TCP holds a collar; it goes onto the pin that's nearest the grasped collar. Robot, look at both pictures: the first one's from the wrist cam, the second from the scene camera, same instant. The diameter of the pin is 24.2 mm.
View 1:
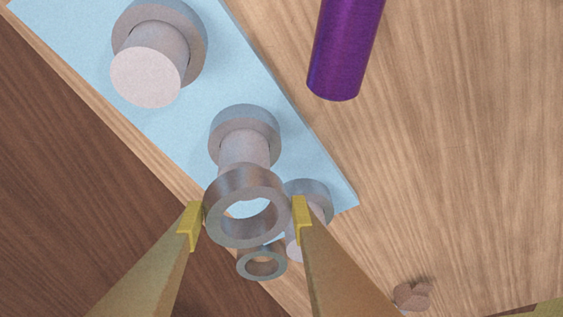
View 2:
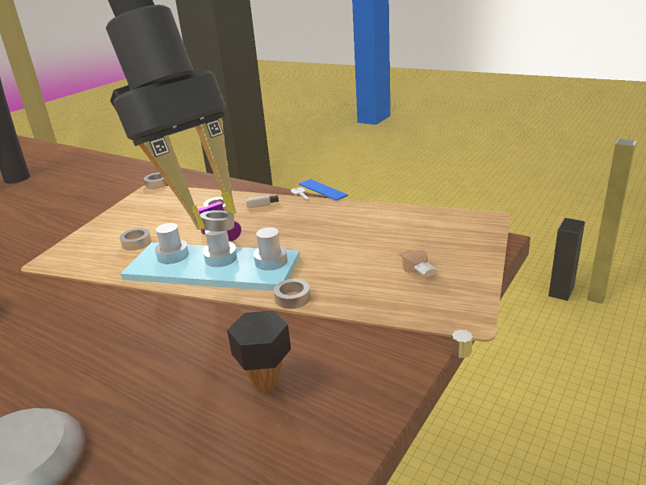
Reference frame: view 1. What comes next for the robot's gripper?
Tilt the collar's rear end 11.5 deg left and 2.1 deg away from the camera, pivoting on its leading end. Move the collar 4.2 mm towards the camera. Then push it straight on.
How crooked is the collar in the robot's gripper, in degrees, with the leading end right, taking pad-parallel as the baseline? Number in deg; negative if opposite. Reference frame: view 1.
-11.6
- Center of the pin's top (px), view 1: [244, 182]
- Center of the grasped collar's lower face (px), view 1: [244, 198]
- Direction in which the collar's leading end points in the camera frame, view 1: [-0.26, -0.60, 0.75]
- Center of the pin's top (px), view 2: [215, 230]
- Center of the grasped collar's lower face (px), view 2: [217, 226]
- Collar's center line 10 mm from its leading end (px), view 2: [217, 217]
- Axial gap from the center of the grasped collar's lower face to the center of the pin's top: 6.1 mm
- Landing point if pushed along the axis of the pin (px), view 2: [218, 231]
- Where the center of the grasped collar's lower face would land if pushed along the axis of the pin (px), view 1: [244, 188]
